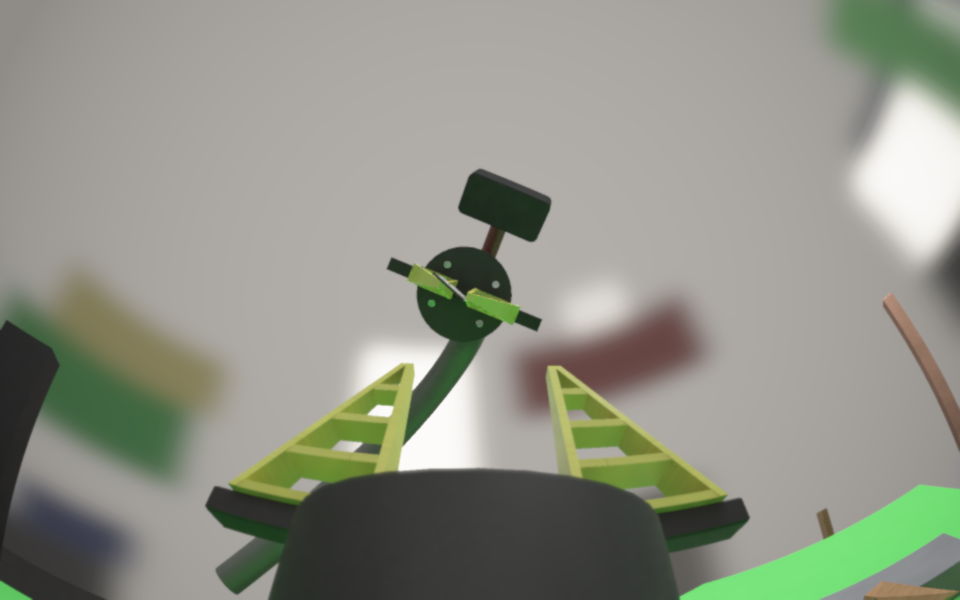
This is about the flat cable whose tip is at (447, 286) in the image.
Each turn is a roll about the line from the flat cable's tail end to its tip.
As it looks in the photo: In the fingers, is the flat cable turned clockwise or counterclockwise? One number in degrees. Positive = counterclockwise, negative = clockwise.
-19.2
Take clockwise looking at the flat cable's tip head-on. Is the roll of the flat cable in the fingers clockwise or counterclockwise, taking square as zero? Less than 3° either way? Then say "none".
clockwise
